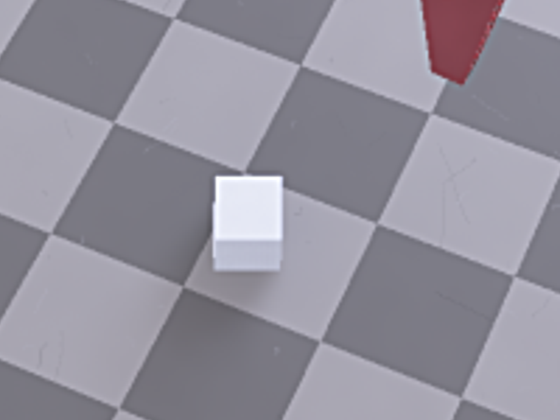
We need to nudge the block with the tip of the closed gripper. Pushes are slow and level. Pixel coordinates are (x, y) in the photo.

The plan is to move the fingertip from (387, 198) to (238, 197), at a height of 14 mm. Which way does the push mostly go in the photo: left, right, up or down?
left

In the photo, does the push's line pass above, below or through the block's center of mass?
Above it

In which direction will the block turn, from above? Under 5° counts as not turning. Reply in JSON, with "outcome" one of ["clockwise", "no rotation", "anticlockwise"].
{"outcome": "anticlockwise"}
